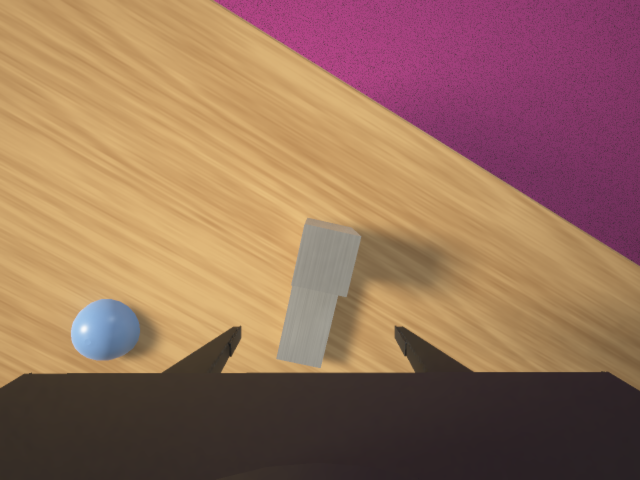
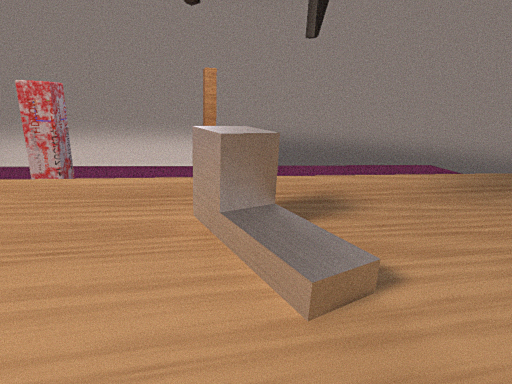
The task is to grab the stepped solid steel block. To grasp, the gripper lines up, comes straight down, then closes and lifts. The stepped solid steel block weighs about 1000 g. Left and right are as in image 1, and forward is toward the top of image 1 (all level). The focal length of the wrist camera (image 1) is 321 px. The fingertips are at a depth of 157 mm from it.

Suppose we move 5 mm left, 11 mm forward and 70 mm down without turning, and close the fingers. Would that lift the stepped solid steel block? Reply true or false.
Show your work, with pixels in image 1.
Open fingertips: (256, 274) and (363, 274)
Their height above the table: 41 mm
Way in: clear.
The fingers overlap it by 18 mm from their tips.
Width at the pads: 38 mm
Once gripped, the pads press on it about 10° from head-on.
Weight: about 1000 g
Center of mass: (319, 276), 6 mm horizontally from the middle of where it's gripped
The pads can hold that.
Answer: true

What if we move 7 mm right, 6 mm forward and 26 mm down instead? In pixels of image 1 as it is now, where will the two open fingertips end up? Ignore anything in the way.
(264, 302) and (396, 302)

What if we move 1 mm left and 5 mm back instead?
(240, 340) and (392, 340)

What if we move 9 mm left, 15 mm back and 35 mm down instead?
(241, 330) and (365, 330)

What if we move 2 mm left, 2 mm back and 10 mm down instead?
(242, 327) and (386, 326)
